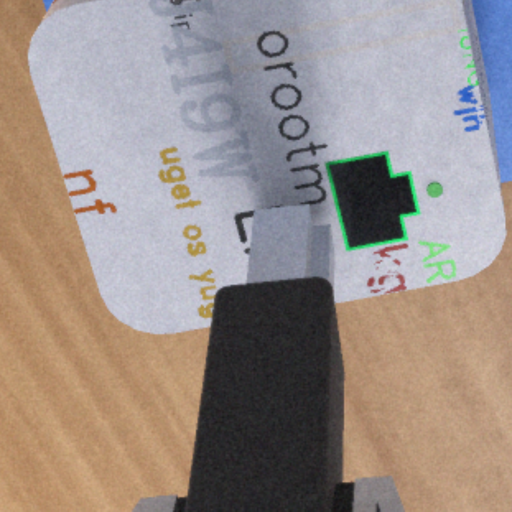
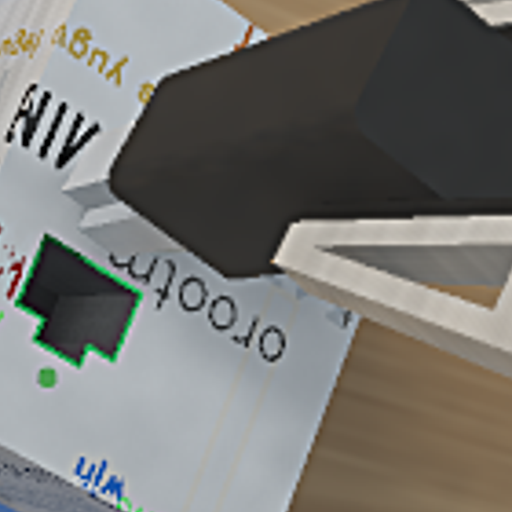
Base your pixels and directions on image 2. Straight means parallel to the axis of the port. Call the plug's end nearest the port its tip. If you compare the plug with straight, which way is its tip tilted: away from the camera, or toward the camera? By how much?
Away from the camera, 6 degrees

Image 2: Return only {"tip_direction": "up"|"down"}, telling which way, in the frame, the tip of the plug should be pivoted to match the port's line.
{"tip_direction": "up"}

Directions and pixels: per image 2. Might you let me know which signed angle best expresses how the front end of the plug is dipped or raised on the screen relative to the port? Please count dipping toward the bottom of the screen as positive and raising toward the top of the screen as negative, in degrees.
+3°

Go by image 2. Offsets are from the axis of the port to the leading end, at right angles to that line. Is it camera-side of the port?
No.

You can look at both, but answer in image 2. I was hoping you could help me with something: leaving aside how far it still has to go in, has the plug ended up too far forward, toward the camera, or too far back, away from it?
back

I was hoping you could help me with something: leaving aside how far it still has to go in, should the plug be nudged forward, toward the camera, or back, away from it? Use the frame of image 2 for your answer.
forward

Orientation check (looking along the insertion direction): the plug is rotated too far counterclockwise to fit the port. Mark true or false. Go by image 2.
False

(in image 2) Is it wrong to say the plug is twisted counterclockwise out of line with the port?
Yes

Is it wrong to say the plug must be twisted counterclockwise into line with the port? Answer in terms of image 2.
No

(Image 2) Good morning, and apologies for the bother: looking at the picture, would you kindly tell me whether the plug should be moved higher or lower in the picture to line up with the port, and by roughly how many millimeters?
Lower, by 9.7 mm
